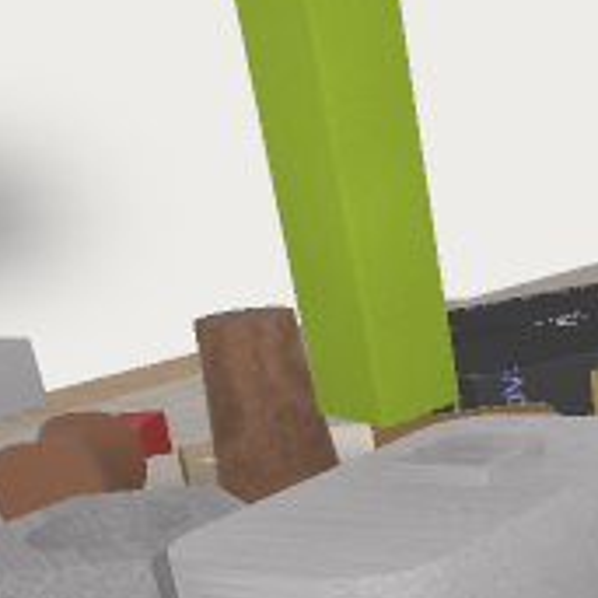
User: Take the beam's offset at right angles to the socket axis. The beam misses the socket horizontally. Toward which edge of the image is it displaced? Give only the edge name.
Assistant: left

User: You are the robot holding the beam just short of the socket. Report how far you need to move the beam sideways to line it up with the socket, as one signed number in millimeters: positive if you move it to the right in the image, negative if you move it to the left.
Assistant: +10.4 mm

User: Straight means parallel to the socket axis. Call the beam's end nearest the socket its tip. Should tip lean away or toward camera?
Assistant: toward

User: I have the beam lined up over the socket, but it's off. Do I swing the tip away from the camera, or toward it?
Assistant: Toward the camera.

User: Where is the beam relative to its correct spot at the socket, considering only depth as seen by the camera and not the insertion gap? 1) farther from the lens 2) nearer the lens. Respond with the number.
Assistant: 2
